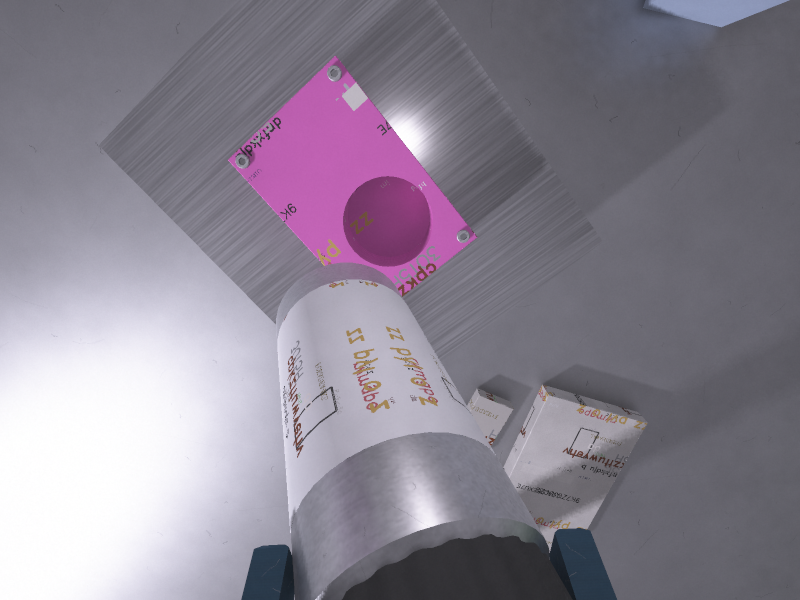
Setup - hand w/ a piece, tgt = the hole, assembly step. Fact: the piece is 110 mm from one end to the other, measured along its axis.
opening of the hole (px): (388, 222)
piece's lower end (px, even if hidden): (341, 318)
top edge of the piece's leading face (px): (340, 265)
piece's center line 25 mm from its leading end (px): (354, 359)
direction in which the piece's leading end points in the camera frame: [-0.27, -0.47, 0.84]
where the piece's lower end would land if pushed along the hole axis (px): (359, 264)
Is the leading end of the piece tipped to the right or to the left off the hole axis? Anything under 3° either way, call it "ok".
left
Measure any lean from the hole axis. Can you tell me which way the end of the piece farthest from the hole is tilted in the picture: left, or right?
Right
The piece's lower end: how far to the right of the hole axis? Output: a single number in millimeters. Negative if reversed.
-15.1
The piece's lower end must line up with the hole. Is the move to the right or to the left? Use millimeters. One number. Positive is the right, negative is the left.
15.1
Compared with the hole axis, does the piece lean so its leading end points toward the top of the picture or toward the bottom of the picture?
up
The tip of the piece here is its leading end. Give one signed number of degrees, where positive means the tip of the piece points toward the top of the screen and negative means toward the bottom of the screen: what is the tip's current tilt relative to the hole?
11
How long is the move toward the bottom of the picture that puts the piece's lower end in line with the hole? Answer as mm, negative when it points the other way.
-21.7
